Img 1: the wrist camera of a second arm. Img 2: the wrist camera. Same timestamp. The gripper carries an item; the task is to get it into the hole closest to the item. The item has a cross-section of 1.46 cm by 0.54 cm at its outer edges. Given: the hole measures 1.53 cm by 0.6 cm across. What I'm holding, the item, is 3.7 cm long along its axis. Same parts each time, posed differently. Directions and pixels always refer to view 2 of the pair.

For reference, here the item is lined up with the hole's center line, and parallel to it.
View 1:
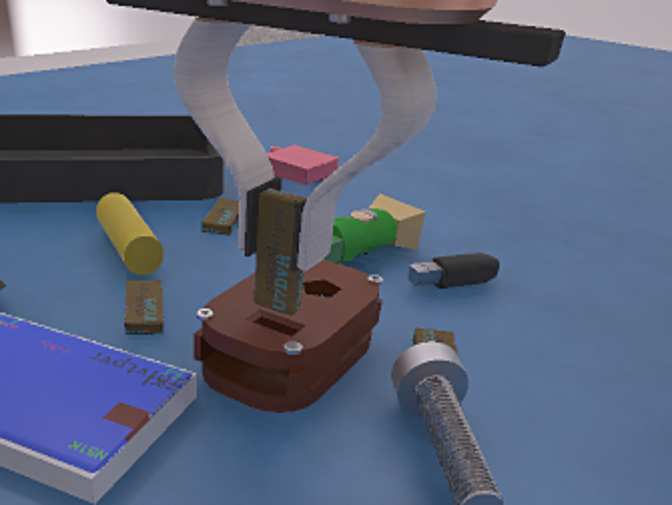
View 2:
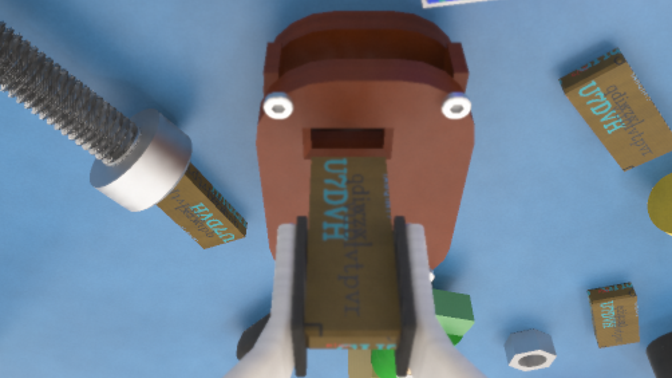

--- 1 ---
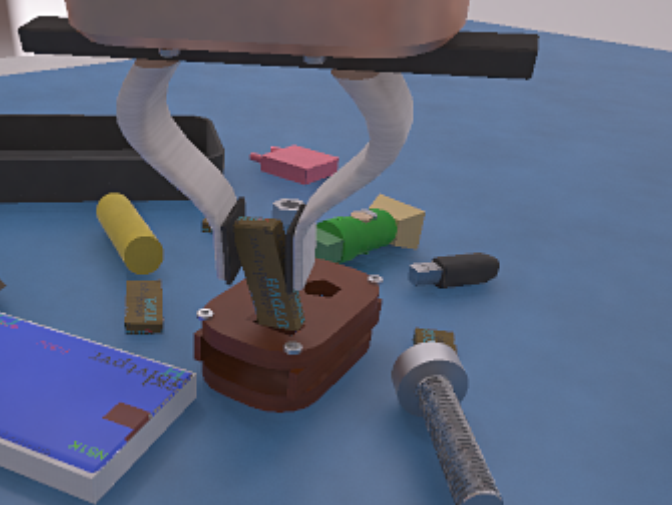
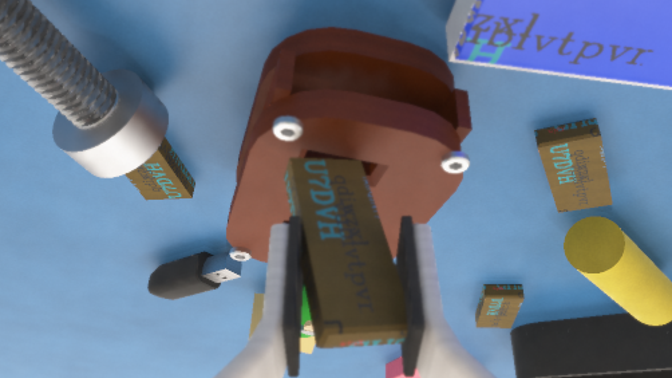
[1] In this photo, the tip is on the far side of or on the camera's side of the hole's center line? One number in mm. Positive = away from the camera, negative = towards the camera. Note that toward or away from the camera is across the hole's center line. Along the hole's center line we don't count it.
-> -4.5

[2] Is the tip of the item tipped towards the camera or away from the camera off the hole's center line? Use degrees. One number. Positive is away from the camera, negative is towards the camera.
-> 11

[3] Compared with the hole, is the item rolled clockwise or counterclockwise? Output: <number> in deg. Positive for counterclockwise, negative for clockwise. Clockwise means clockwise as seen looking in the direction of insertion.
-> 0

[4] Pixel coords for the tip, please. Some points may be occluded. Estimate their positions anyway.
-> (321, 165)

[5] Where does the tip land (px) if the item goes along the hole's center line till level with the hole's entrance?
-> (322, 155)

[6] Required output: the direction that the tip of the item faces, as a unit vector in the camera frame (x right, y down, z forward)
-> [-0.20, -0.66, 0.73]

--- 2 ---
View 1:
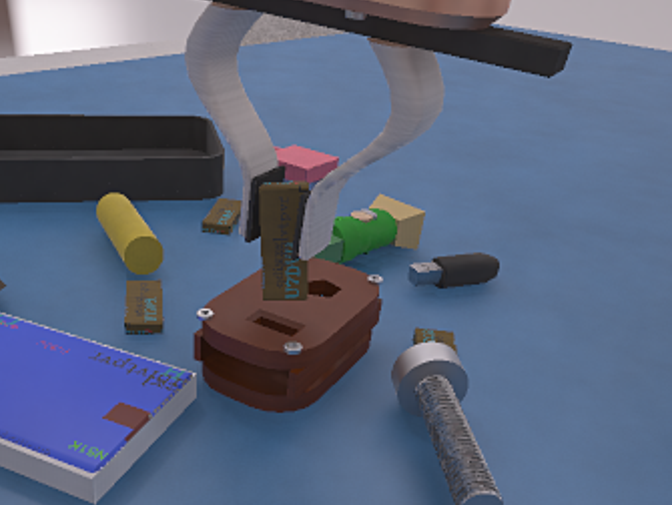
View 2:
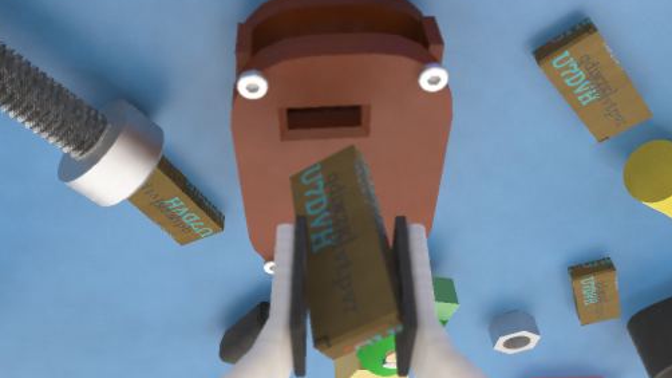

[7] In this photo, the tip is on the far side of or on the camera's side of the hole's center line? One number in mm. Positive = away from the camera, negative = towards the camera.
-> 5.2

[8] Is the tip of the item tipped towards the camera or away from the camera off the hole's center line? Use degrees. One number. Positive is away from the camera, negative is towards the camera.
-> 0

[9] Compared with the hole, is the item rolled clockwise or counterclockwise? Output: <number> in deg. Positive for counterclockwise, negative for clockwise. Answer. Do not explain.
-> 30

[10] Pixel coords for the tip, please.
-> (327, 165)

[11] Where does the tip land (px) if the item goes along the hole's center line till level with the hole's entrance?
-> (325, 141)

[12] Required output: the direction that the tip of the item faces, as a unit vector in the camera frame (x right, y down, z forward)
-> [-0.16, -0.66, 0.73]

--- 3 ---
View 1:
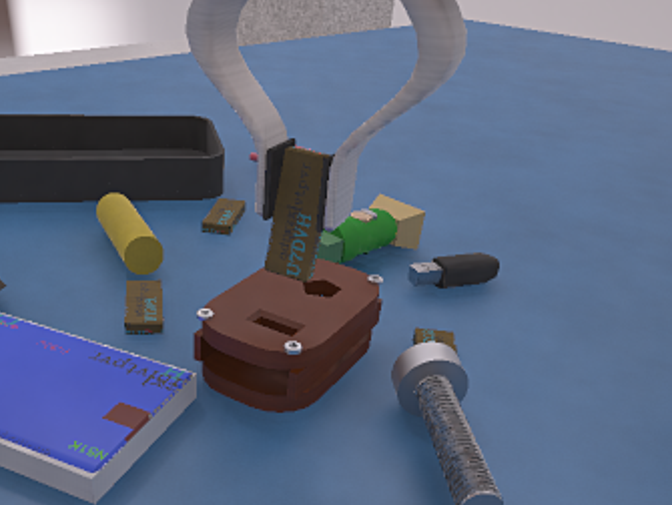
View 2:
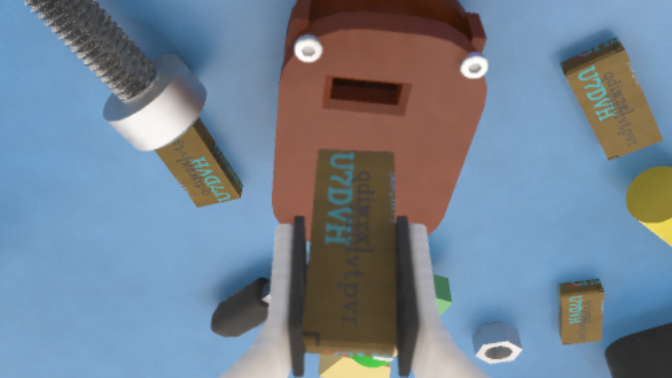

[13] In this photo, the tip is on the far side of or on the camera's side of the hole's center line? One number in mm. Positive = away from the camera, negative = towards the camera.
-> 1.1

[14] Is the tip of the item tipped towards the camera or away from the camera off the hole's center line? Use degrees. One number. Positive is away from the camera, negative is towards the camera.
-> -11

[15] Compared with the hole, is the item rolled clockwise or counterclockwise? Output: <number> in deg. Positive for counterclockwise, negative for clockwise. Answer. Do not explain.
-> 6

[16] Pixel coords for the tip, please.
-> (355, 156)

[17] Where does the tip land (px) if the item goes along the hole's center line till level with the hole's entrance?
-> (354, 100)

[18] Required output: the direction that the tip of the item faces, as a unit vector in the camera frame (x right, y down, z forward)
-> [0.05, -0.78, 0.62]

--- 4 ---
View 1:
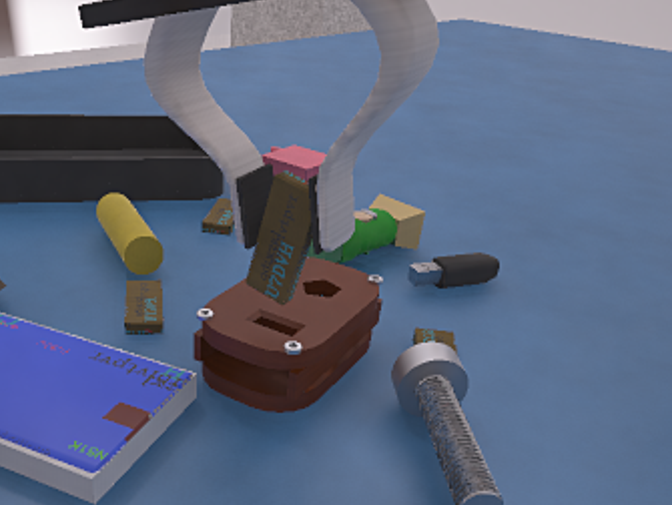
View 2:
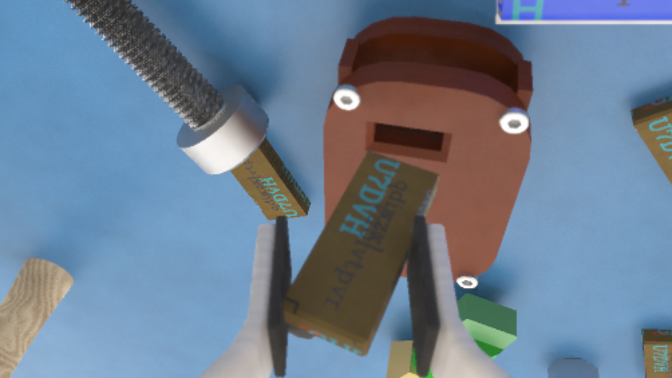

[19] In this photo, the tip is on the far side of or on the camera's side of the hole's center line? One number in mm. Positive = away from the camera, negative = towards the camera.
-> -5.8

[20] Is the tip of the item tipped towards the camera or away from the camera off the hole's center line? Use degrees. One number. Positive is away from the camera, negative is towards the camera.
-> -1

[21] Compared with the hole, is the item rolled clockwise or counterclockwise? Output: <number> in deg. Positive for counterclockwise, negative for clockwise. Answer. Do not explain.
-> 0

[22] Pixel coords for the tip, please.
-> (403, 169)

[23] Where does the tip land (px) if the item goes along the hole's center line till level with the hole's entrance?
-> (410, 123)

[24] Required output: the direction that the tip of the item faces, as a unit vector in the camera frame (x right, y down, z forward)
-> [0.42, -0.63, 0.65]
